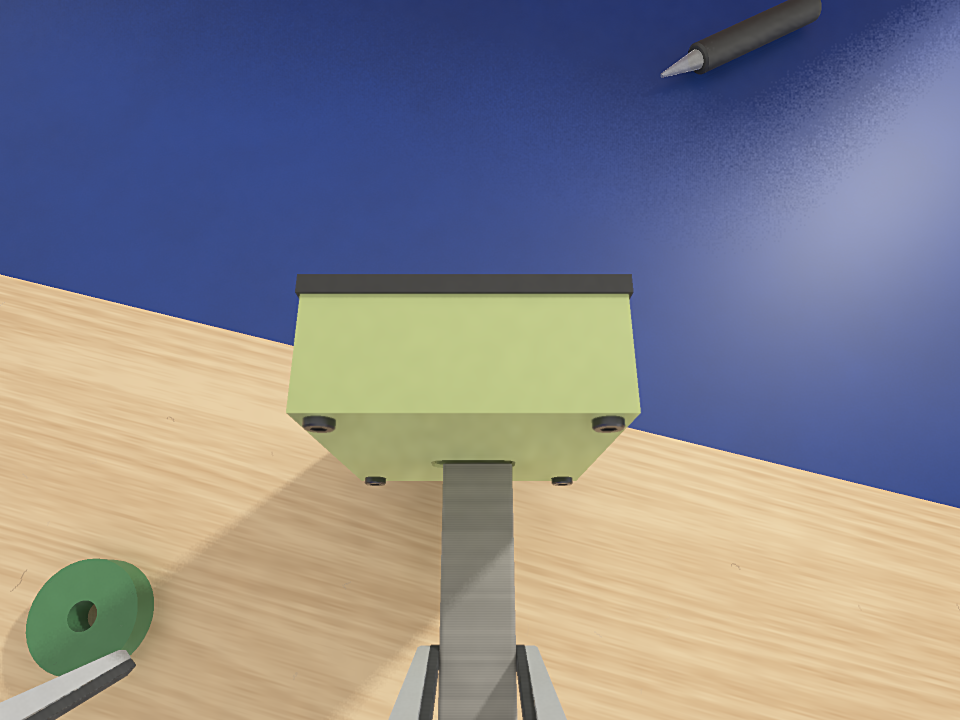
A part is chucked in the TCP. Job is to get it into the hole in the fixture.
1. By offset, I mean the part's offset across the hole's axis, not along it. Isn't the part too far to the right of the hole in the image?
Yes
